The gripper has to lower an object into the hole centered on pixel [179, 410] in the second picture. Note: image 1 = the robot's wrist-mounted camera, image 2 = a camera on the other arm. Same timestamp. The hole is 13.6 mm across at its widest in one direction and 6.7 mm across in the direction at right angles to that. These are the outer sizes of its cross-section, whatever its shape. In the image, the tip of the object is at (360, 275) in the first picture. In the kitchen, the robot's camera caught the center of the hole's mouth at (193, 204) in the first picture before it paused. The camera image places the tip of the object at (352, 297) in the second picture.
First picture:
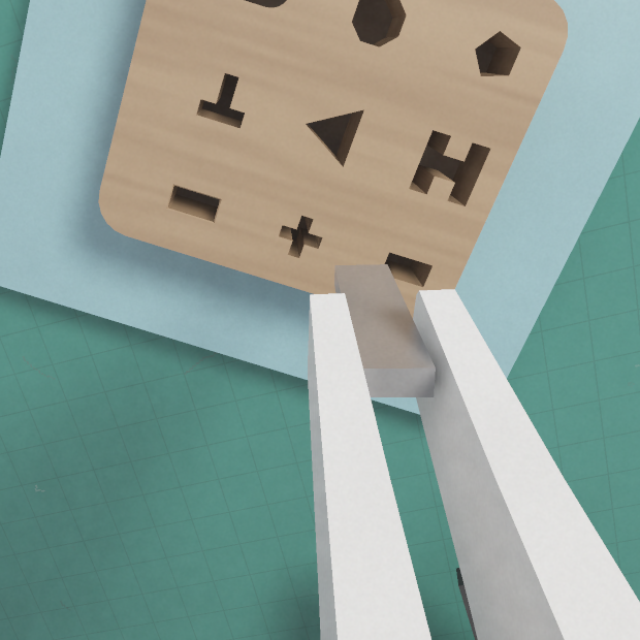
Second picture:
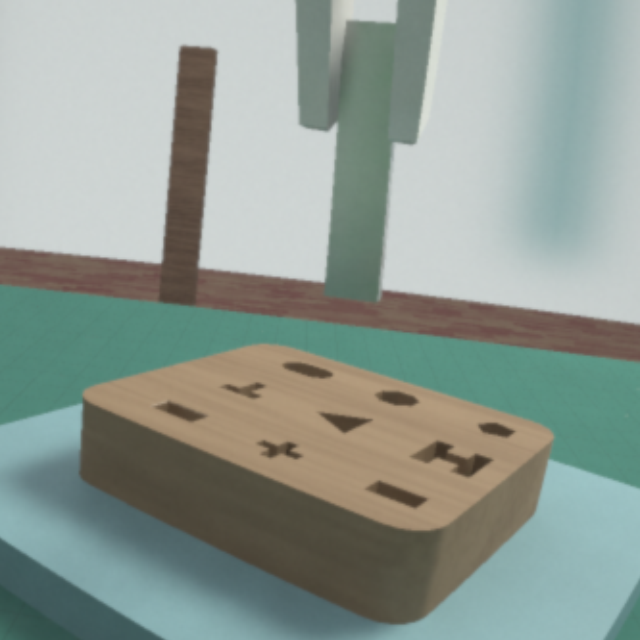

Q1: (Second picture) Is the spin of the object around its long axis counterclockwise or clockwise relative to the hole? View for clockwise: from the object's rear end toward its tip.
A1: Counterclockwise
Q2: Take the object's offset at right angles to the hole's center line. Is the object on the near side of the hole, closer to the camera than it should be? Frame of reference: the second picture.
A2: Yes
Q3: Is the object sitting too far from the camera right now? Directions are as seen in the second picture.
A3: No
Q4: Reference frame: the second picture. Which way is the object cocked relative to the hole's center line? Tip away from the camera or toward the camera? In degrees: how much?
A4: Toward, 1°
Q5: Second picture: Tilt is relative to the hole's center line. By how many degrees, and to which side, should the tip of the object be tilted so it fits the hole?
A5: 2° to the left
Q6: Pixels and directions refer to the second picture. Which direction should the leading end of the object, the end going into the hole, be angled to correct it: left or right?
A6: left
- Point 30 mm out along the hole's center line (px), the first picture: (183, 228)
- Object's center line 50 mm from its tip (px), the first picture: (387, 358)
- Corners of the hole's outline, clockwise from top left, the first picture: (174, 185), (220, 199), (213, 222), (167, 208)
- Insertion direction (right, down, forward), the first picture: [0.09, -0.36, 0.93]
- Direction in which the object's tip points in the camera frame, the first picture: [0.13, -0.34, 0.93]
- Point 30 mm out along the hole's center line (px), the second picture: (189, 296)
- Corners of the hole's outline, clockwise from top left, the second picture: (151, 405), (168, 400), (207, 415), (190, 421)
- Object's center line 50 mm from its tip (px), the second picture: (370, 68)
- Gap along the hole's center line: 39 mm
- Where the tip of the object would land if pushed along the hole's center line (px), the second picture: (328, 460)
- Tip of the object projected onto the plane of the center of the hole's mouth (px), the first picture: (343, 235)
